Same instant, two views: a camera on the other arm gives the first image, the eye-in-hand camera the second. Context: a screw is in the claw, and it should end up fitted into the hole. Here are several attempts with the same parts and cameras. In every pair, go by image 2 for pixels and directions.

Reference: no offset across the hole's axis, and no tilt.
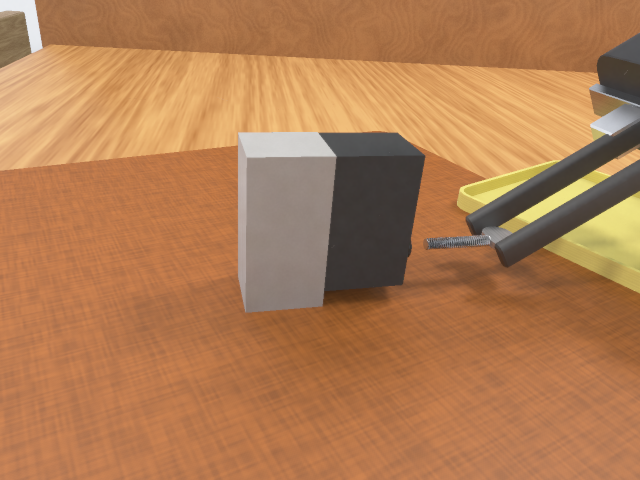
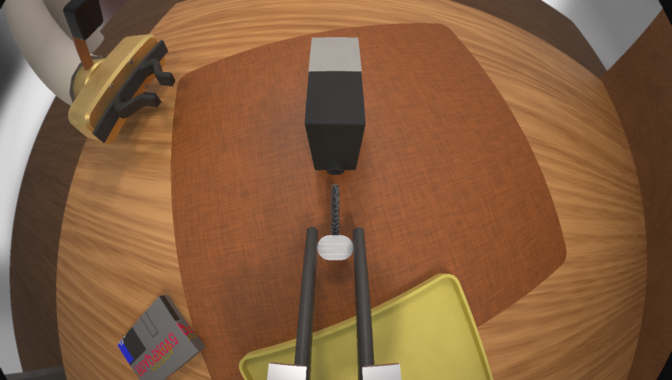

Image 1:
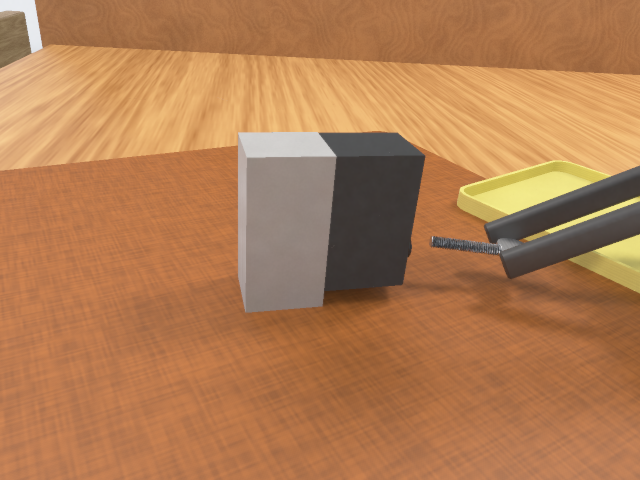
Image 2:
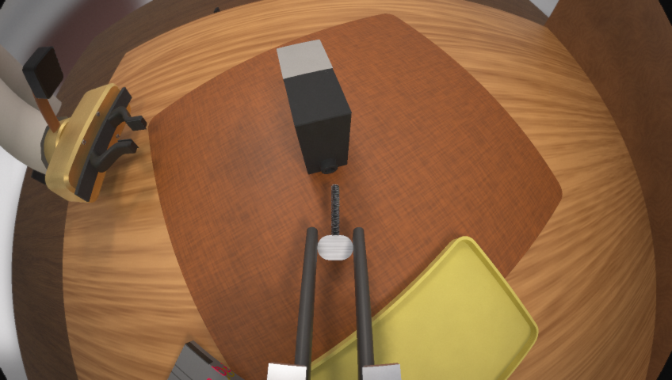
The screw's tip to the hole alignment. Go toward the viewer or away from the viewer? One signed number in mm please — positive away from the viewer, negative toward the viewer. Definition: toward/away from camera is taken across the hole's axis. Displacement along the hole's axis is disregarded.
1.0
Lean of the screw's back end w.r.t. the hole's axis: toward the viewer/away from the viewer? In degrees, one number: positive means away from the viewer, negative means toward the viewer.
2
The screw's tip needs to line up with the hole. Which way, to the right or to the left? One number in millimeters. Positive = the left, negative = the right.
0.6
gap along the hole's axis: 12.7 mm

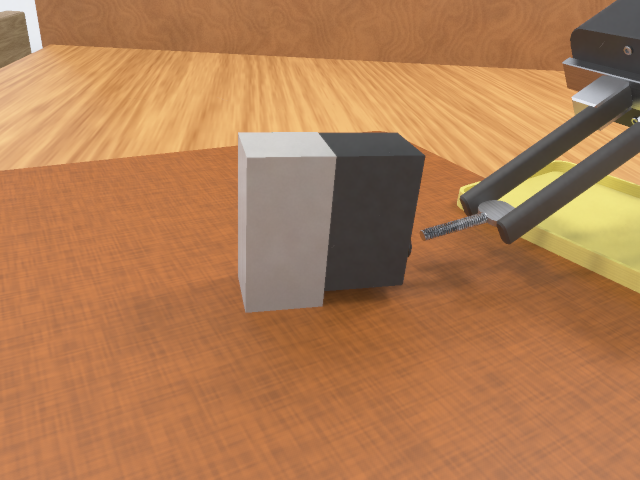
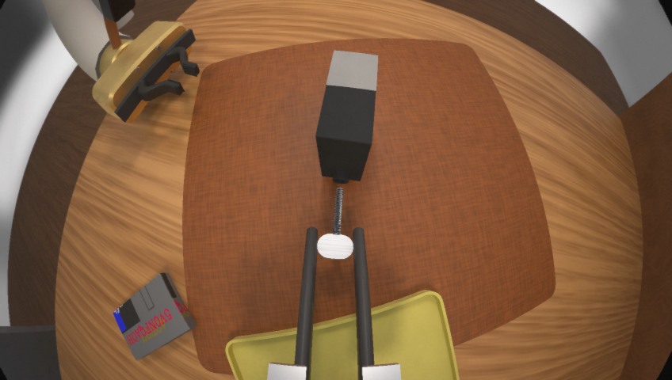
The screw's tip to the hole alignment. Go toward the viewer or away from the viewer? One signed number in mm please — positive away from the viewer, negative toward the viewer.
4.5
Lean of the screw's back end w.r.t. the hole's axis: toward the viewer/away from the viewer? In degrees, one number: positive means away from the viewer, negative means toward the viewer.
-12
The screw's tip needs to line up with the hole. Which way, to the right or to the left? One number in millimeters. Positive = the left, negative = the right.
0.6
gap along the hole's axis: 7.6 mm

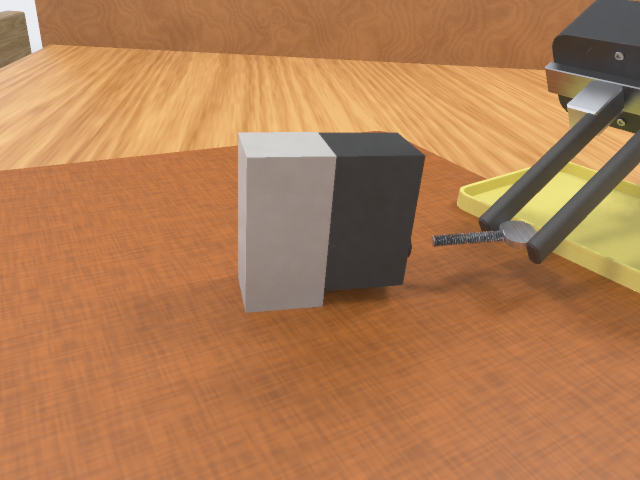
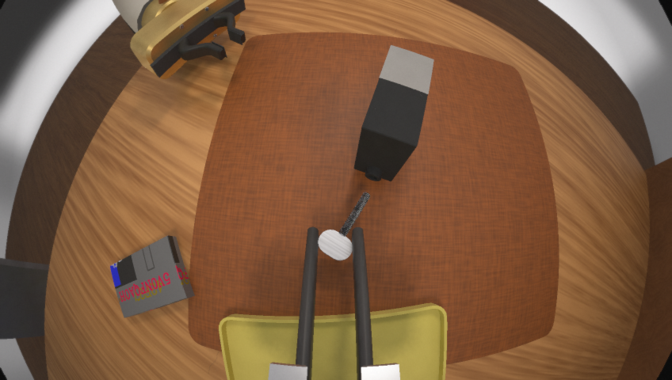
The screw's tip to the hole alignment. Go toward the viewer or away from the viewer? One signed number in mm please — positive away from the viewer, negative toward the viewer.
1.4
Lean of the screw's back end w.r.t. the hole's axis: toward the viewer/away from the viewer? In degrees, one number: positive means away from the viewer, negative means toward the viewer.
-9
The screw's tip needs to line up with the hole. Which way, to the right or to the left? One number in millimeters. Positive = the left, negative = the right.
0.1
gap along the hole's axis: 13.5 mm

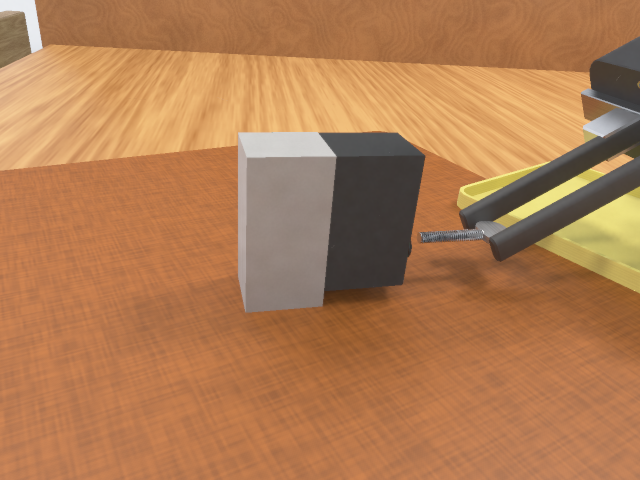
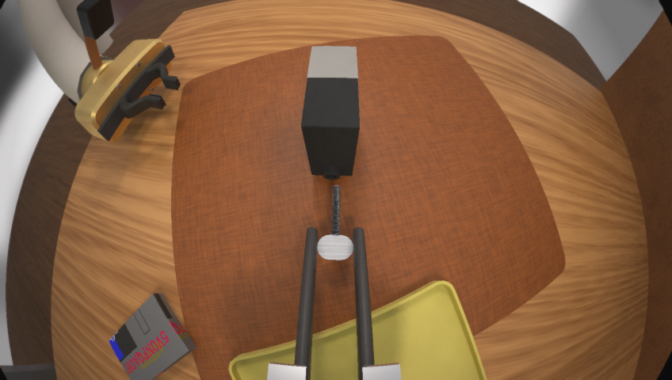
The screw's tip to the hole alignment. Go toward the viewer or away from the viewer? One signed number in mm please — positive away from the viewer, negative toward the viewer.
1.5
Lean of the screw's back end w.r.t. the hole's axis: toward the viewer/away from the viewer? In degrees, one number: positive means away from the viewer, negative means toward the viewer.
0
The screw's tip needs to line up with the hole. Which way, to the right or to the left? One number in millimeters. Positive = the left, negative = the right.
4.0
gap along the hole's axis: 7.9 mm

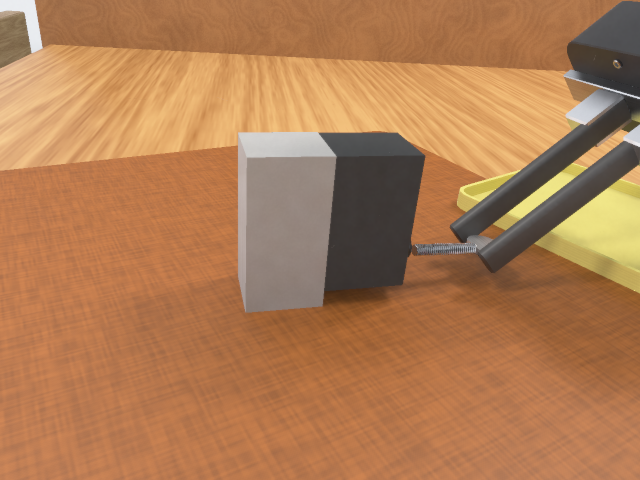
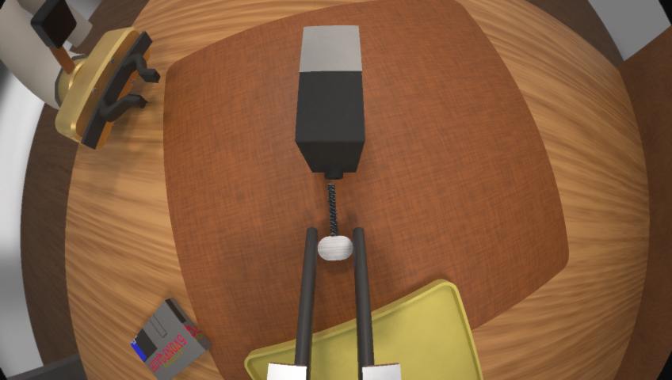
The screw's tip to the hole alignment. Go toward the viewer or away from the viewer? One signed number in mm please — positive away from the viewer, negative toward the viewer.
-2.0
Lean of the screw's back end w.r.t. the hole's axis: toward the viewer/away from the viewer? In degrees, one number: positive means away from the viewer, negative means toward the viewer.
4
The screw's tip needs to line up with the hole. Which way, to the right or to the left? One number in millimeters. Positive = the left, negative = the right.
-1.7
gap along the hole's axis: 3.4 mm
